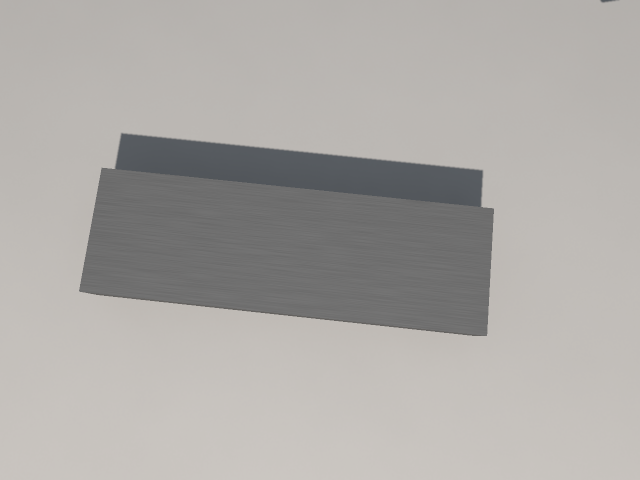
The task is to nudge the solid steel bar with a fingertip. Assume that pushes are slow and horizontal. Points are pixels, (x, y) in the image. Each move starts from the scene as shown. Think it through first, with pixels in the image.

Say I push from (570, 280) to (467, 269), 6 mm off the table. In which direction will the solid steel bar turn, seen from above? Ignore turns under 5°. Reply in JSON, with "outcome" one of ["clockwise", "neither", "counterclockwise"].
Center of mass: (290, 253)
Looking along the push, its line passes 1 mm right of the center of mass.
That leaves almost no lever to turn it.
Answer: {"outcome": "neither"}

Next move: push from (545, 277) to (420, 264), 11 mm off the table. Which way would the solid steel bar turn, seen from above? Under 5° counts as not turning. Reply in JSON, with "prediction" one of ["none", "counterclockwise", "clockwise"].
Center of mass: (290, 253)
The line of the push goes through the center of mass.
That leaves almost no lever to turn it.
Answer: {"prediction": "none"}

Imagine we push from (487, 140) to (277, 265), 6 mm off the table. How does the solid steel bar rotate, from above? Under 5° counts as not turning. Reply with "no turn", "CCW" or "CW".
Center of mass: (290, 253)
Looking along the push, its line passes 1 mm left of the center of mass.
The fingertip meets that side 53° from head-on, so it slides along it, and the force ends up left of the center of mass.
That turns it clockwise.
Answer: CW

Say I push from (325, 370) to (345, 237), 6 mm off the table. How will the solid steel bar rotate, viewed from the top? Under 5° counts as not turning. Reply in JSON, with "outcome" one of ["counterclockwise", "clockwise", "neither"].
Center of mass: (290, 253)
Looking along the push, its line passes 18 mm right of the center of mass.
Pushing on the right turns it counterclockwise.
Answer: {"outcome": "counterclockwise"}

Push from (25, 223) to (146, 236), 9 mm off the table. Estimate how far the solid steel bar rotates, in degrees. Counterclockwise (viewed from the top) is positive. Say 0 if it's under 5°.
Center of mass: (290, 253)
The line of the push goes through the center of mass.
That leaves almost no lever to turn it.
Answer: 0

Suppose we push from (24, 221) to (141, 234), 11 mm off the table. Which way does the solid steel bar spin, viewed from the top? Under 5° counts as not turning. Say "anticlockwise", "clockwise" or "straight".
Center of mass: (290, 253)
Looking along the push, its line passes 1 mm left of the center of mass.
That leaves almost no lever to turn it.
Answer: straight
